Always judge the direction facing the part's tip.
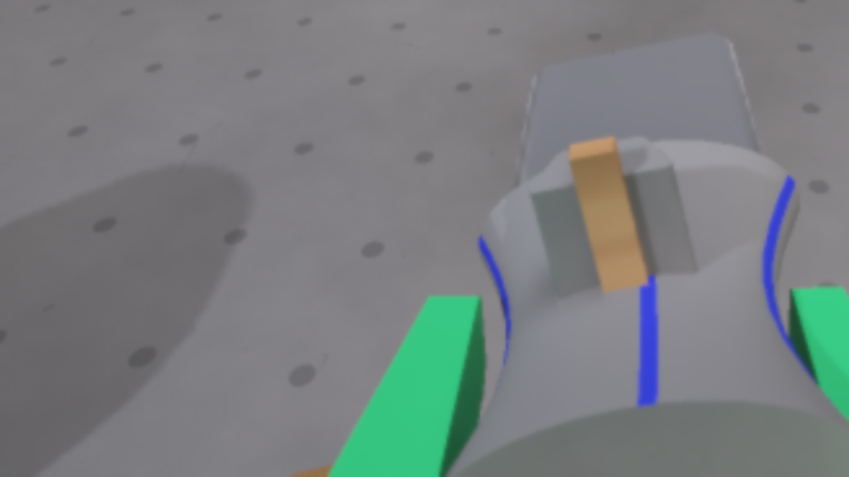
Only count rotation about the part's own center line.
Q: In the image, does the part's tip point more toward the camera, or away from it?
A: Away
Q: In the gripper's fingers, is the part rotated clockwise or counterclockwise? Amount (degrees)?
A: Clockwise, 11°
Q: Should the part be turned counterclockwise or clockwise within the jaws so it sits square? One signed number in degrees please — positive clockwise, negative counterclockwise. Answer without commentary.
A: -11
